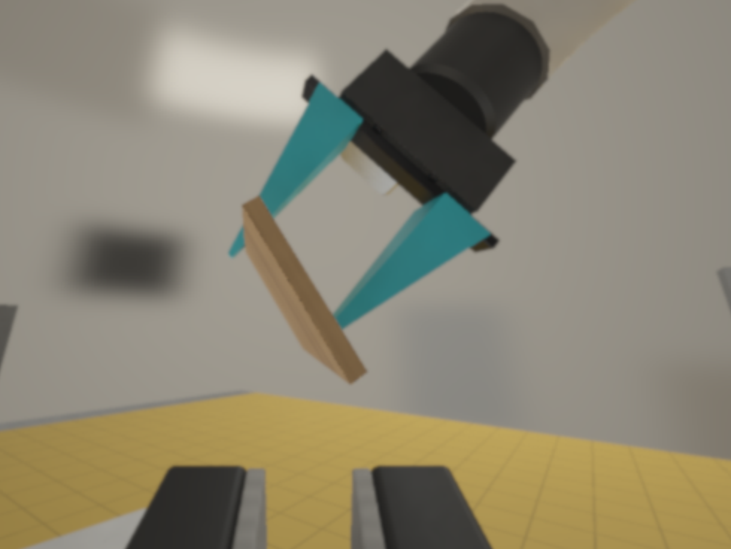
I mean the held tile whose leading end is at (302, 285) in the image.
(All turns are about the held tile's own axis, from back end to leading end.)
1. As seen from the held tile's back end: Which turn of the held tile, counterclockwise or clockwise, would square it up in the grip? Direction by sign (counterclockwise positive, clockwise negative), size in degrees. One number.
-15
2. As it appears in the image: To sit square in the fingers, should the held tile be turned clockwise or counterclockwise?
counterclockwise
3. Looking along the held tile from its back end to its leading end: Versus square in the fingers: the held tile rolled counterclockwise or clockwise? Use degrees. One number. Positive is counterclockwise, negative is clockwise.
15
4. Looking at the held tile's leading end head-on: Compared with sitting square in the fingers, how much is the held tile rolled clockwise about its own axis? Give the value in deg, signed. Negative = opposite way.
15
